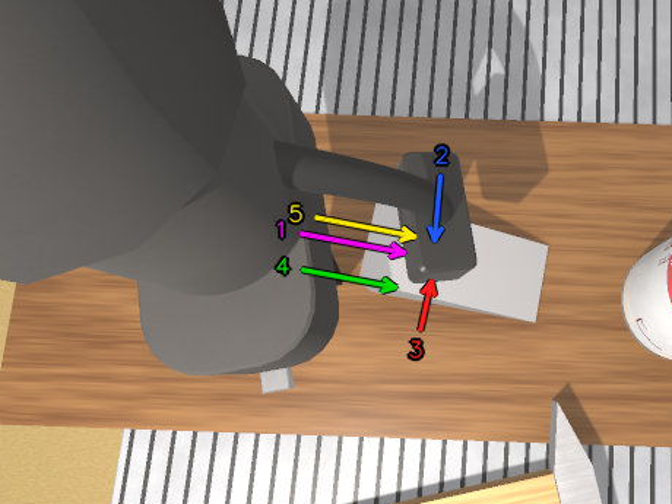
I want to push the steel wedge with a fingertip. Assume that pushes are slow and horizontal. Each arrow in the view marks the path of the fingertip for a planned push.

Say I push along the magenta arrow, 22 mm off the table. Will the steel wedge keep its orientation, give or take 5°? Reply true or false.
true
